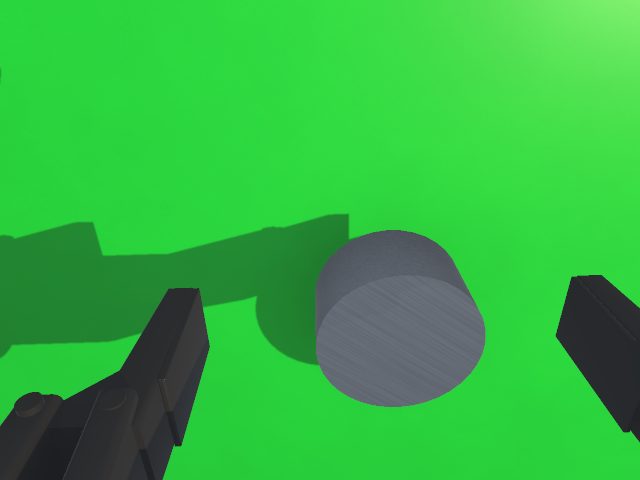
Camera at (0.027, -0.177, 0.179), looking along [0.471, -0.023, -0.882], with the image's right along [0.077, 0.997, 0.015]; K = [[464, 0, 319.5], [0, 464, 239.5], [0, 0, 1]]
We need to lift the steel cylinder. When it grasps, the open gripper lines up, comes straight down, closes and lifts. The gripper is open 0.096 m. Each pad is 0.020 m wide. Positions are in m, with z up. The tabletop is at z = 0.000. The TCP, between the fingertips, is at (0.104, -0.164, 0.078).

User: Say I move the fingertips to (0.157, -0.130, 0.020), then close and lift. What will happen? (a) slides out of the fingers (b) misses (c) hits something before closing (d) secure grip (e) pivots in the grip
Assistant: c

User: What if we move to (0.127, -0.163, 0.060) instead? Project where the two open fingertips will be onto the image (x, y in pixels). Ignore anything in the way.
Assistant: (233, 336) and (526, 327)
